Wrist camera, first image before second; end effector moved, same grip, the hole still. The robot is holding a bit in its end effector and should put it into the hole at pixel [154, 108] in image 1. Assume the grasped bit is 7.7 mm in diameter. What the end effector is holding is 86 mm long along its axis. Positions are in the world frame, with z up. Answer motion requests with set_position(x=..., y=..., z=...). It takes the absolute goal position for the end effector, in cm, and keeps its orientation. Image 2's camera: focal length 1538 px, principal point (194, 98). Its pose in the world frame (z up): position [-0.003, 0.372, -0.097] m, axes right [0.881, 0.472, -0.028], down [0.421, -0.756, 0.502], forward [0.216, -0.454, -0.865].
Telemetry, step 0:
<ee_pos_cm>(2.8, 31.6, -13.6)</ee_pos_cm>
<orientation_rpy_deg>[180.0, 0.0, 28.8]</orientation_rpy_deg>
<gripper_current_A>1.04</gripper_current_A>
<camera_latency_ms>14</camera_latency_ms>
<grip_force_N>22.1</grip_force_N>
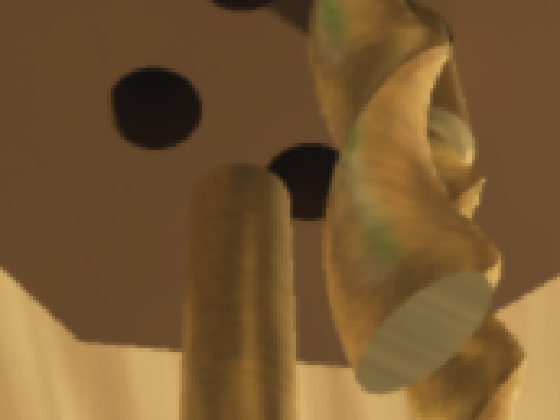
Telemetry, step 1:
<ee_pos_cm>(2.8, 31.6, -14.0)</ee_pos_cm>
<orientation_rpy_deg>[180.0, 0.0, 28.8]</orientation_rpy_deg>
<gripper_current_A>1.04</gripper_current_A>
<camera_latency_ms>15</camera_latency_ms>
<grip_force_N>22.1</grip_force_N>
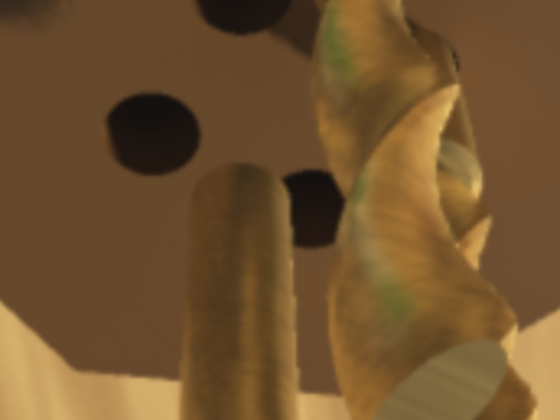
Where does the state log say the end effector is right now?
(2.8, 31.6, -14.0)
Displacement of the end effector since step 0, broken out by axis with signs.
(0.0, 0.0, -0.4)
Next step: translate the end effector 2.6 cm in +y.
set_position(x=2.8, y=34.2, z=-14.0)
